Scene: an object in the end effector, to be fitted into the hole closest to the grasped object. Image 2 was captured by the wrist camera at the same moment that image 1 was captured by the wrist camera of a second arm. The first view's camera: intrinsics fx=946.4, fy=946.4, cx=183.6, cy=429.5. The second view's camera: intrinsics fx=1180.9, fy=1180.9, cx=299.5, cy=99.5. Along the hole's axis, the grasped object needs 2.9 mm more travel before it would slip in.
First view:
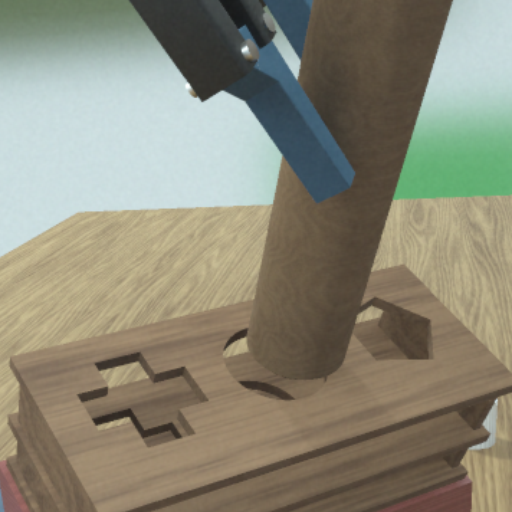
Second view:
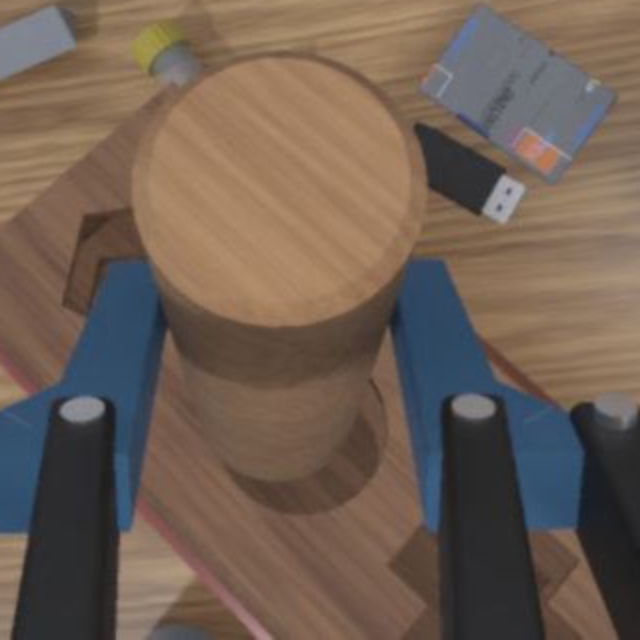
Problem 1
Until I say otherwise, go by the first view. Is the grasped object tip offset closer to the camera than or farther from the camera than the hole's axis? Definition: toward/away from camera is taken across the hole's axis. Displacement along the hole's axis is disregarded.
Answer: farther
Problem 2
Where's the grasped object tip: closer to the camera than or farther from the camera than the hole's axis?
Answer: farther
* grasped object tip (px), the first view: (294, 350)
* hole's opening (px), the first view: (275, 361)
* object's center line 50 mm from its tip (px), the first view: (328, 214)
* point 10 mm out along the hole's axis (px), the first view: (283, 338)
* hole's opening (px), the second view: (301, 425)
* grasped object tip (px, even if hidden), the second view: (277, 399)
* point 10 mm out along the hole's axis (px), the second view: (302, 412)
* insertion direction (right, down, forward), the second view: [-0.02, 0.48, 0.88]
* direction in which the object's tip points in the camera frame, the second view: [-0.02, 0.43, 0.90]
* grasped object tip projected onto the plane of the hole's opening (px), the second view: (277, 402)
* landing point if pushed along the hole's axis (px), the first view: (292, 356)
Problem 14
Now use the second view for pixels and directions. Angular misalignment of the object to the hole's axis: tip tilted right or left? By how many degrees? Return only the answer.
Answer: 0 deg
